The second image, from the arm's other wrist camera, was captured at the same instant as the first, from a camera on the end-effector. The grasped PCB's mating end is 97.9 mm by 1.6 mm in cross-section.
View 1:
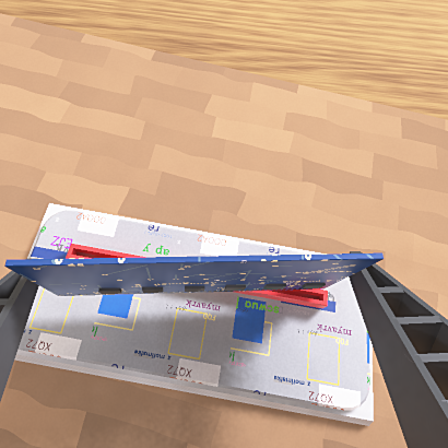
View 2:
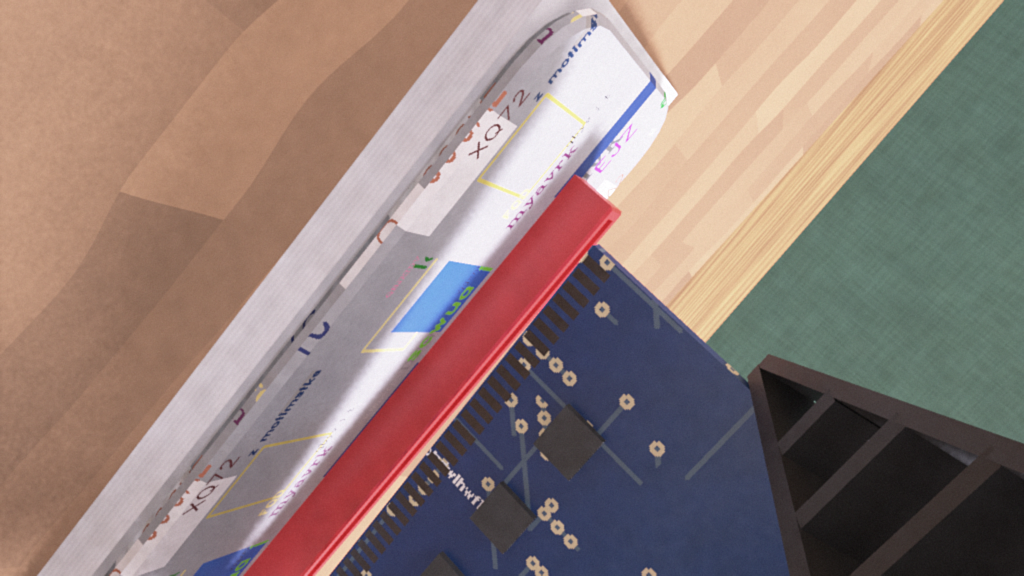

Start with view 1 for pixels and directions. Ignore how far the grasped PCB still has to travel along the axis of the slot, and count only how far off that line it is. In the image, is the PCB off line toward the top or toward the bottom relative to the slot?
Toward the bottom

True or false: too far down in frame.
True

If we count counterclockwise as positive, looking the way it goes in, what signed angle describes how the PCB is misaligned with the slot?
11.4°
